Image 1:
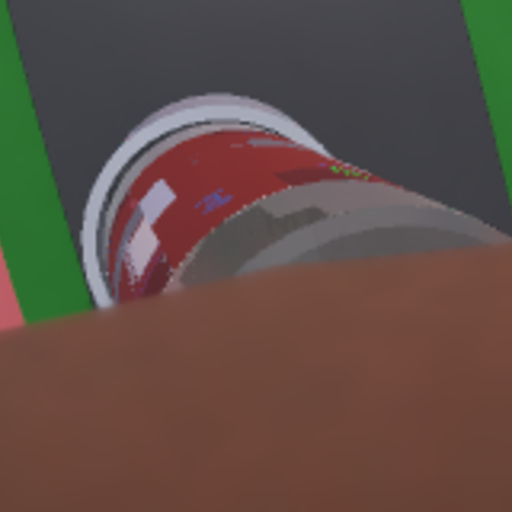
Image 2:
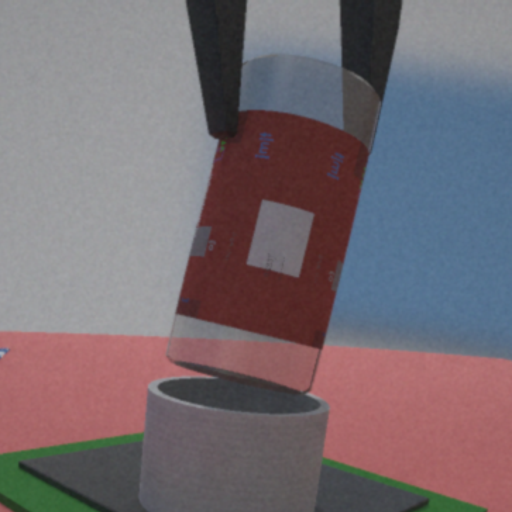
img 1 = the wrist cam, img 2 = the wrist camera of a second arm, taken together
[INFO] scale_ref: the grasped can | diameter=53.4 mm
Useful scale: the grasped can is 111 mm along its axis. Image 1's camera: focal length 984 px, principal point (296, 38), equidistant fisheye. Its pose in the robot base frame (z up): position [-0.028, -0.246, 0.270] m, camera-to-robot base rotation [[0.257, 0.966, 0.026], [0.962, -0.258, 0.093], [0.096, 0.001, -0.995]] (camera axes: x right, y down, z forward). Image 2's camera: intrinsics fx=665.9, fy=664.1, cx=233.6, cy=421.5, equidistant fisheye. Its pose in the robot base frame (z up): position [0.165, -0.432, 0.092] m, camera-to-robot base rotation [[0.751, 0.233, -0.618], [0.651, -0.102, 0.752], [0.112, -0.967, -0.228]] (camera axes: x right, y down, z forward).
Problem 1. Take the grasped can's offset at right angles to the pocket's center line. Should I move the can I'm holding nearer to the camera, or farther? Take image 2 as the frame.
I should move it nearer.

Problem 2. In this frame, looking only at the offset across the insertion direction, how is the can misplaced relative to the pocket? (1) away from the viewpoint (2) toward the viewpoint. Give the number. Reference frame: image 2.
1

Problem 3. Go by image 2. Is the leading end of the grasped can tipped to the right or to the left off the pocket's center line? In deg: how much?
7° left

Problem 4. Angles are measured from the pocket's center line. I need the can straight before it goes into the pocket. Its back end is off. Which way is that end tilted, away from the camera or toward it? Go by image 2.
Away from the camera.

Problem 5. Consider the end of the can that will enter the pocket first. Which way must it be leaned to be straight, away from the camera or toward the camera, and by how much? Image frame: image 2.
Away from the camera, 5°

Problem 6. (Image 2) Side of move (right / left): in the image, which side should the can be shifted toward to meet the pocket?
Right
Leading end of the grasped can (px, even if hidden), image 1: (222, 241)
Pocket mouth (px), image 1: (222, 245)
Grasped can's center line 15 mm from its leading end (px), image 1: (235, 255)
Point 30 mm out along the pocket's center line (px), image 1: (225, 276)
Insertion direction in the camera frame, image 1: [-0.10, 0.00, 1.00]
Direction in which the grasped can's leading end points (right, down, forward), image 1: [-0.25, 0.00, 0.97]
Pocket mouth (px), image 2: (239, 394)
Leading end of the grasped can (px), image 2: (237, 377)
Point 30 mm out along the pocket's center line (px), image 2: (249, 309)
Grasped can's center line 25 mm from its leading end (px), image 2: (254, 308)
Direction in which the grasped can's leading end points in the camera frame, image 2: [-0.24, 0.96, 0.14]
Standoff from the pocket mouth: 5.7 mm
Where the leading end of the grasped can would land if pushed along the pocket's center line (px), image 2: (235, 392)
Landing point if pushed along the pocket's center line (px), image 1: (222, 235)
